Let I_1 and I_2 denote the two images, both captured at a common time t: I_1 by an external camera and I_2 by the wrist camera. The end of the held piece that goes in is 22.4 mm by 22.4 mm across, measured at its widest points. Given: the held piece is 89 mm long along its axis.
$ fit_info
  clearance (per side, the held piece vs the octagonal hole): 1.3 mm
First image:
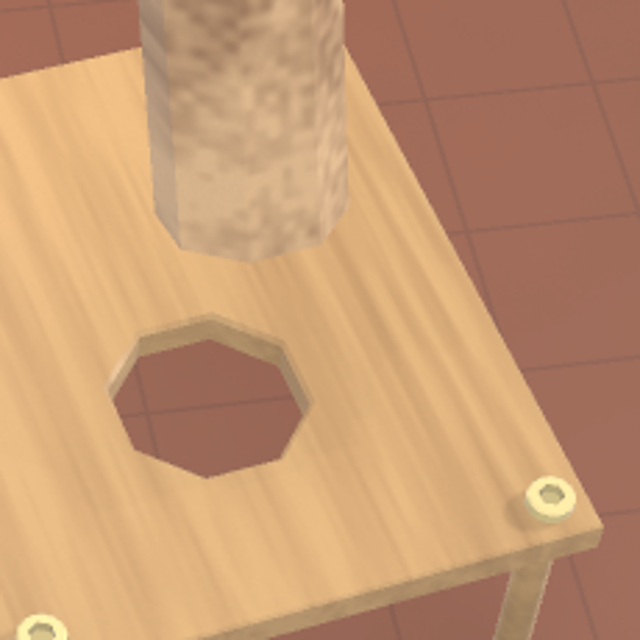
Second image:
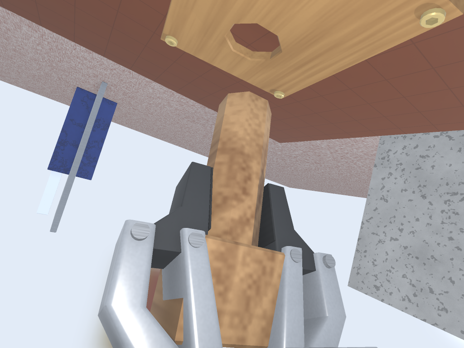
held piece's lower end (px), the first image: [251, 210]
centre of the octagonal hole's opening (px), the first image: [209, 394]
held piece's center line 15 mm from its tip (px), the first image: [245, 103]
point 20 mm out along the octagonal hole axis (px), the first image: [220, 295]
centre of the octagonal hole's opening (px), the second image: [253, 44]
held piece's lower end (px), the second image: [245, 109]
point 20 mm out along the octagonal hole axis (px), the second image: [242, 82]
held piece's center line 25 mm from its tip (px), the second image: [238, 157]
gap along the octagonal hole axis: 32 mm
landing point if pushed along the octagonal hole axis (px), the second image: [263, 45]
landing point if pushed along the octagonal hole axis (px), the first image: [231, 373]

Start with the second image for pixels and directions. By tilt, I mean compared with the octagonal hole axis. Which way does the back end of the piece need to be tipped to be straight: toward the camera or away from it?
The back end needs to be tipped away from the camera.

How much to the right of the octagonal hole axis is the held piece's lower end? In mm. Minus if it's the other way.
5

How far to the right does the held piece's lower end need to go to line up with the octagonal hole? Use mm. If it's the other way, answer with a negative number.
-5

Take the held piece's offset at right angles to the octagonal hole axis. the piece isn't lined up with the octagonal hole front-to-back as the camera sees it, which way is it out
forward, toward the camera

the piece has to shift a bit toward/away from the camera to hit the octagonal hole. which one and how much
away, 1 mm

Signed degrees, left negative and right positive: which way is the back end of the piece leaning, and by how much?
+5.3°
